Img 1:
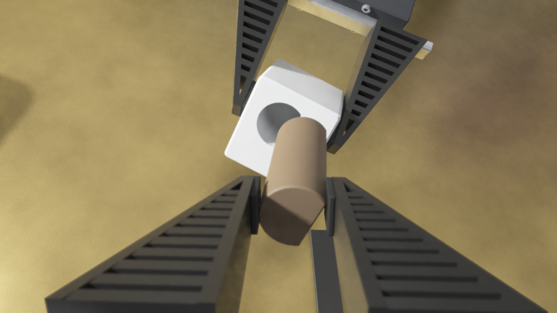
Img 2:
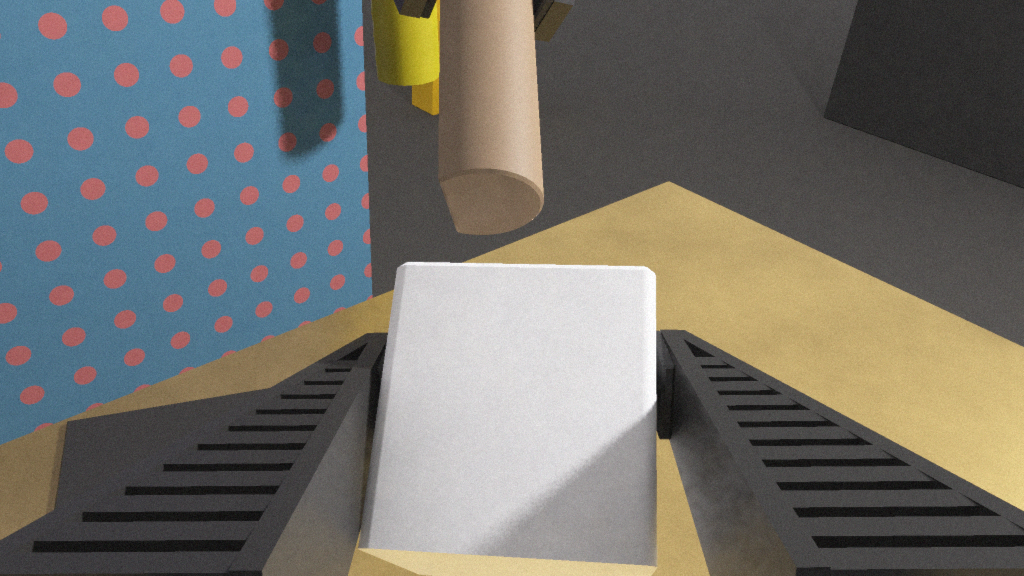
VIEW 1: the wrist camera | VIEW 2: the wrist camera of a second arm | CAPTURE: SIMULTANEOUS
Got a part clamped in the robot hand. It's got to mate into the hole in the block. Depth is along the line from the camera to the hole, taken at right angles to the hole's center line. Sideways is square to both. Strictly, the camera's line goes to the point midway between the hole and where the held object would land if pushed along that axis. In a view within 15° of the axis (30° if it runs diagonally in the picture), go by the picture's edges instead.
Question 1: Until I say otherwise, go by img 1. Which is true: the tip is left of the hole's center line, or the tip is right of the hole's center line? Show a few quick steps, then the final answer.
Tip at (302, 140), hole at (280, 125)
Gap along the axis ≈ 17.4 mm
Pushed straight in, it lands at (307, 128)
Its miss has a component of 25.8 px right
Scale that way ≈ 2.11 px/mm
Offset = 25.8 / 2.11 = 12.2 mm
=> Right

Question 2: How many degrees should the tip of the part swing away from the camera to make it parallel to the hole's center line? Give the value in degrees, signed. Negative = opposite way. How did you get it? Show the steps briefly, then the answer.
Tip at (302, 140)
50 mm back along its center line: (295, 202)
If it were straight, that would be at (283, 193)
The difference has a component of 3.3 px farther from the camera
At about 2.64 px/mm, that's 3.3 / 2.64 = 1.2 mm
Its back end leans asin(1.2 / 50) = 1° that way, so its tip points closer to the camera
=> 1

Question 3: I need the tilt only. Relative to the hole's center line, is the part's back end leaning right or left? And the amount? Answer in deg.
Right, 6°

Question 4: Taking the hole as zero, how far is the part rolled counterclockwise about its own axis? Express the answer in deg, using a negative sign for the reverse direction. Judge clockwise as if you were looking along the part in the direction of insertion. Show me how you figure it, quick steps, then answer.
Across its tip, its midline runs from (285, 132) to (319, 149)
Matched to the hole, that would run from (285, 132) to (320, 149)
So it's rolled about 1° clockwise
=> -1
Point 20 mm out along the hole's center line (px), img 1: (272, 140)
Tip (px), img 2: (482, 206)
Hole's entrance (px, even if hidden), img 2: (543, 304)
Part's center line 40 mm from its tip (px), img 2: (479, 41)
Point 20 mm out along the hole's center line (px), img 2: (549, 209)
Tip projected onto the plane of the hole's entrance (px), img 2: (474, 291)
